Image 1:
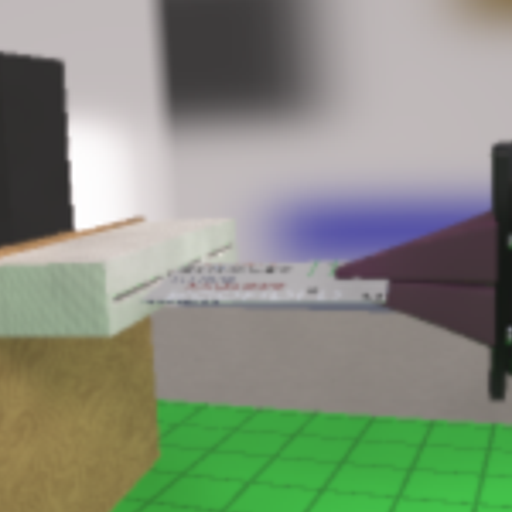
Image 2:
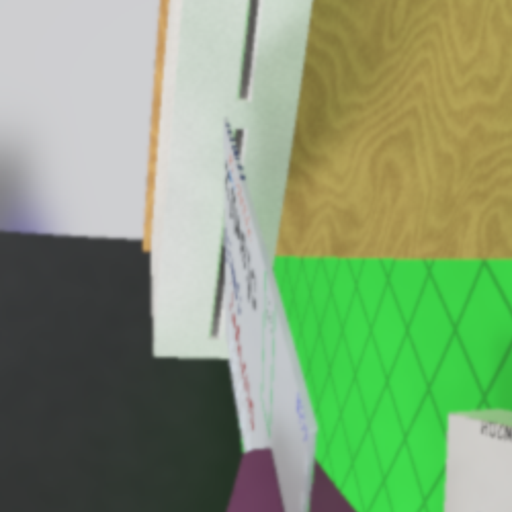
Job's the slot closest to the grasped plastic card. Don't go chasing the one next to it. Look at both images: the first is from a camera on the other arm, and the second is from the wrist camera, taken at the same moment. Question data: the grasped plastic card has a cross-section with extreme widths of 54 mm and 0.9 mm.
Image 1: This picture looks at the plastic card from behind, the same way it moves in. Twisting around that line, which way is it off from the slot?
Counterclockwise.
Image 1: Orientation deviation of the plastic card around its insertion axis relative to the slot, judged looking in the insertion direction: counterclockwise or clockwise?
counterclockwise
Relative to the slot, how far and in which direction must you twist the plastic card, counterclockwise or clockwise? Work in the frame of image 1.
Twist it 7° clockwise.
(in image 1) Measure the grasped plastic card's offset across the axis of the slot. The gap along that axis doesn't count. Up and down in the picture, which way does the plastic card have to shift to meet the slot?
Down
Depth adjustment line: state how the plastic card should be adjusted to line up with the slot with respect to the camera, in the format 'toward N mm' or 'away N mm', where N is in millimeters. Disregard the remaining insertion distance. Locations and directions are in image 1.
toward 5.6 mm
